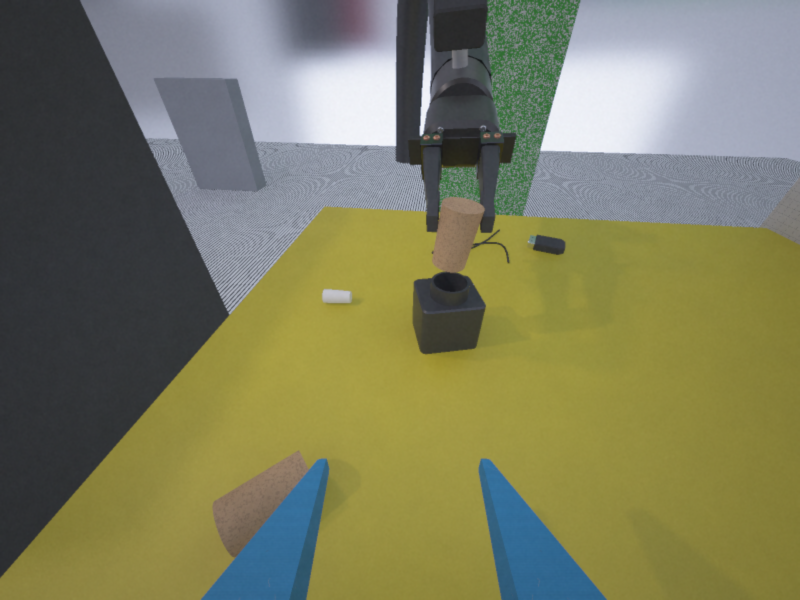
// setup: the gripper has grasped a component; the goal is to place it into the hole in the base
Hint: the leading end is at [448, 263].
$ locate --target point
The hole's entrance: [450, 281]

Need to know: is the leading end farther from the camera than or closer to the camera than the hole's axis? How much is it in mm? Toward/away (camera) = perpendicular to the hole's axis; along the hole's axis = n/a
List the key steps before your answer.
Leading end at [448, 263], hole at [450, 281]
Gap along the axis ≈ 21.5 mm
Pushed straight in, it lands at [445, 286]
Its miss has a component of 5.5 px closer to the camera
Scale that way ≈ 0.72 px/mm
Offset = 5.5 / 0.72 = 7.6 mm
Answer: Closer, 7.6 mm
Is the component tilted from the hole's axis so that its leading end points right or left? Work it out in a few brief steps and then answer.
Leading end at [448, 263]
30 mm back along its center line: [458, 225]
If it were straight, that would be at [453, 224]
The difference has a component of 5.2 px right
At about 1.5 px/mm, that's 5.2 / 1.5 = 3.5 mm
Its rear end leans asin(3.5 / 30) = 7° that way, so its leading end points left
Answer: Left
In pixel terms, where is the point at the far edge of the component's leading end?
[449, 255]
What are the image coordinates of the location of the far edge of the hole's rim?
[451, 272]
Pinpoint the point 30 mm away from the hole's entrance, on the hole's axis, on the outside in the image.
[454, 248]
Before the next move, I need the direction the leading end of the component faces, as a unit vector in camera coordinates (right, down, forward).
[-0.12, 0.77, 0.62]
